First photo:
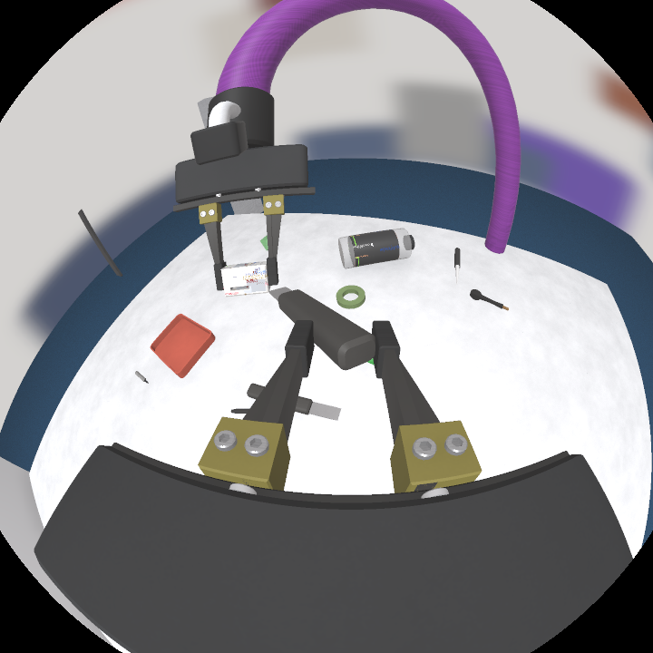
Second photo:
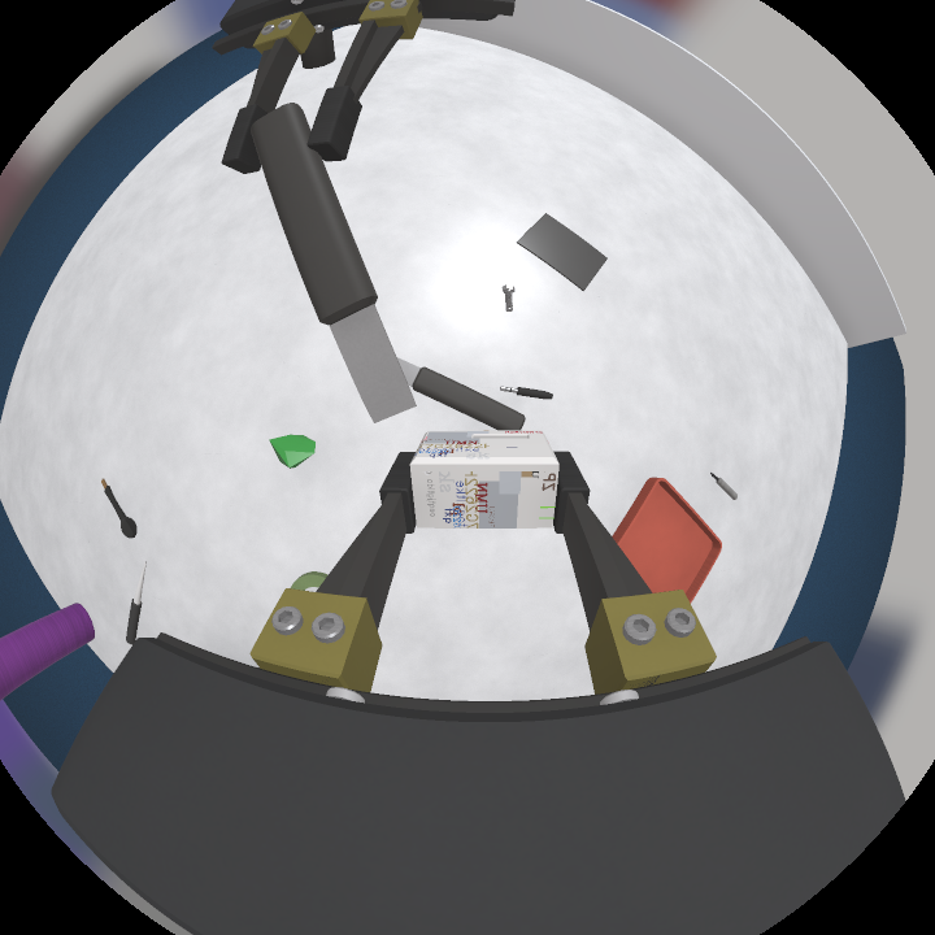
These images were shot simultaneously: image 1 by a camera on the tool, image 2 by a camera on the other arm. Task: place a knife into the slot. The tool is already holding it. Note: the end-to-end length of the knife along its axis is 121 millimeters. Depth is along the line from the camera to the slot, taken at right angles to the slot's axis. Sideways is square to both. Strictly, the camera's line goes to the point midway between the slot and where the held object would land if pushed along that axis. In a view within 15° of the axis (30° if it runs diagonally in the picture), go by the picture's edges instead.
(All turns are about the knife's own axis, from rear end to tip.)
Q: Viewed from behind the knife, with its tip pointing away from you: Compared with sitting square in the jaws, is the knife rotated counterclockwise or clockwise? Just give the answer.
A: Counterclockwise

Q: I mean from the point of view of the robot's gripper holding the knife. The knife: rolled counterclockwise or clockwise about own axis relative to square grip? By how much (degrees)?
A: Counterclockwise, 6°
